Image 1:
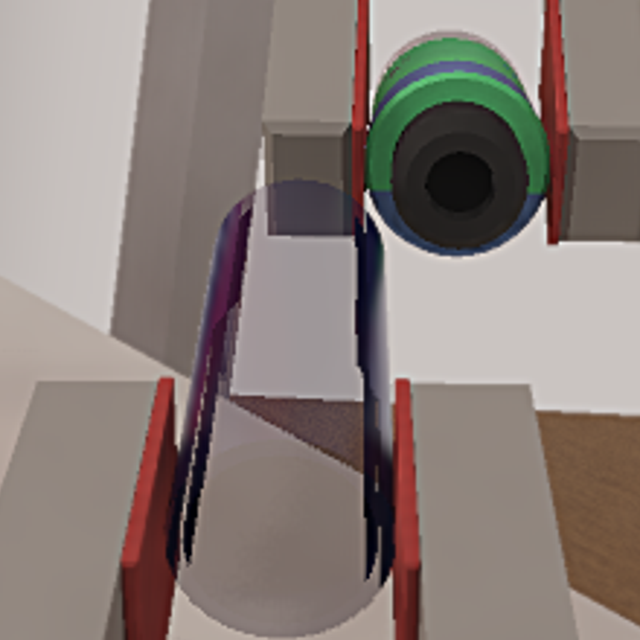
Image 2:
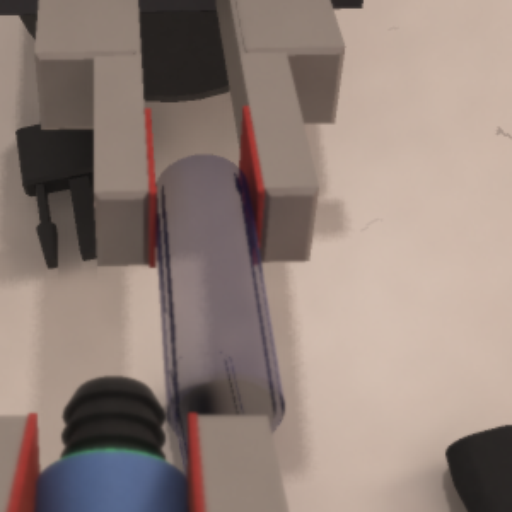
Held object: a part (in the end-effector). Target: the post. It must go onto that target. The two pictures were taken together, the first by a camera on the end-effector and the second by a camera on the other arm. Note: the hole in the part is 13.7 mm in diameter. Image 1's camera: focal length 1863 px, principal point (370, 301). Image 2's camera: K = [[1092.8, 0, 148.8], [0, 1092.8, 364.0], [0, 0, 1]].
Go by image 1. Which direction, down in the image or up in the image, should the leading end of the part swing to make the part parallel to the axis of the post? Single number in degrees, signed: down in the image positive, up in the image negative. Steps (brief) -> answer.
Leading end at (299, 258)
50 mm back along its center line: (280, 540)
If it were straight, that would be at (255, 406)
The difference has a component of 138.2 px down in the image
At about 13.86 px/mm, that's 138.2 / 13.86 = 10.0 mm
Its back end leans asin(10.0 / 50) = 12° that way, so its leading end points up in the image
Answer: 12
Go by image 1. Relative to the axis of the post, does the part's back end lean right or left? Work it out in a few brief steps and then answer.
Leading end at (299, 258)
50 mm back along its center line: (280, 540)
If it were straight, that would be at (255, 406)
The difference has a component of 22.5 px right
At about 14.5 px/mm, that's 22.5 / 14.5 = 1.6 mm
Its back end leans asin(1.6 / 50) = 2° that way, so its leading end points left
Answer: Right
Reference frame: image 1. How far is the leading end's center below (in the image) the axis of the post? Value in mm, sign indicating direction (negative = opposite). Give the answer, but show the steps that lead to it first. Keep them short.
Leading end at (299, 258), post at (460, 186)
Gap along the axis ≈ 1.7 mm
Pushed straight on, it lands at (300, 255)
Its miss has a component of 69.3 px down in the image
Scale that way ≈ 10.41 px/mm
Offset = 69.3 / 10.41 = 6.7 mm
Answer: 6.7
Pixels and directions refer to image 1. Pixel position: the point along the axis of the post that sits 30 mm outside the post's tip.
(469, 249)
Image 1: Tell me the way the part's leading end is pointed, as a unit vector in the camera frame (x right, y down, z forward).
[-0.01, -0.41, 0.91]
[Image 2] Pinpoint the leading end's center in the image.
(226, 413)
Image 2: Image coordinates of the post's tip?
(114, 397)
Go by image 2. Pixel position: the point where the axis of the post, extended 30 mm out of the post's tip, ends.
(118, 222)
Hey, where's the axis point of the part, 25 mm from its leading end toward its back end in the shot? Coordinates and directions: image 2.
(212, 292)
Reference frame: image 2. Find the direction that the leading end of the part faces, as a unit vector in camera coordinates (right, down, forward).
[0.03, 0.71, -0.71]
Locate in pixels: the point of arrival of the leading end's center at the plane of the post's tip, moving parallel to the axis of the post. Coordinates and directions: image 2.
(226, 424)
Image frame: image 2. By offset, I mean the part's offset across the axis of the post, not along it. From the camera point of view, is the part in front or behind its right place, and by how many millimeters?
Behind, 7.2 mm
